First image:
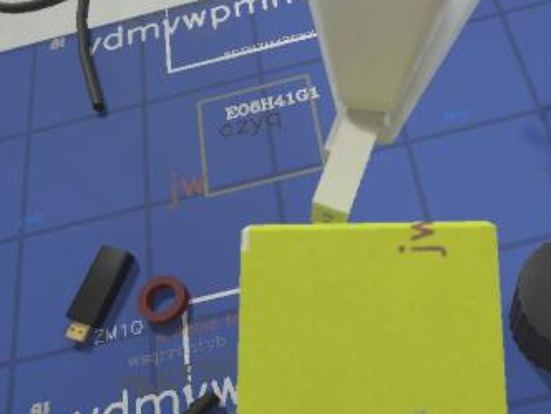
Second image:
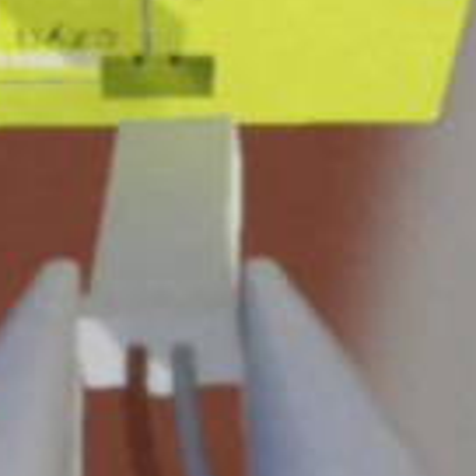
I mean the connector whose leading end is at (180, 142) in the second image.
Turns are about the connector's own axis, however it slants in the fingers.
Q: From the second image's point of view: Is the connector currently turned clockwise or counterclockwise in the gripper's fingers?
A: Counterclockwise
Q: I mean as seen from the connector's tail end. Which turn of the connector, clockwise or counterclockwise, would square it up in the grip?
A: Clockwise
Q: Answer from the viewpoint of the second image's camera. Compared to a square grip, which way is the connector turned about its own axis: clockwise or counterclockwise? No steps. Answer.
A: Counterclockwise
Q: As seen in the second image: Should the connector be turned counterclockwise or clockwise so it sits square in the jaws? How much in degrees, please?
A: Clockwise, 6.7 degrees
